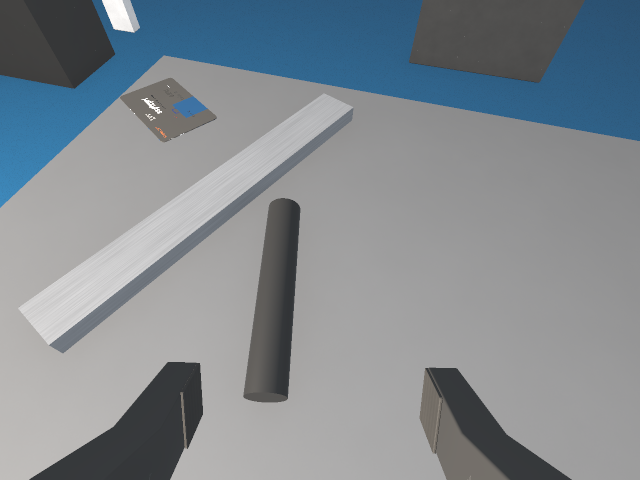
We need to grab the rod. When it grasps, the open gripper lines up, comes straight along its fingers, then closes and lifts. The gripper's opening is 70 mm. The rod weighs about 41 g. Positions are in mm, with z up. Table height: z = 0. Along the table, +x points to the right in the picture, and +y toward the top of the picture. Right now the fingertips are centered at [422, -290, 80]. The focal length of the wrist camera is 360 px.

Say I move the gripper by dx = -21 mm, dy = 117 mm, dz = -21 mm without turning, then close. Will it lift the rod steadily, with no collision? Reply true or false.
false
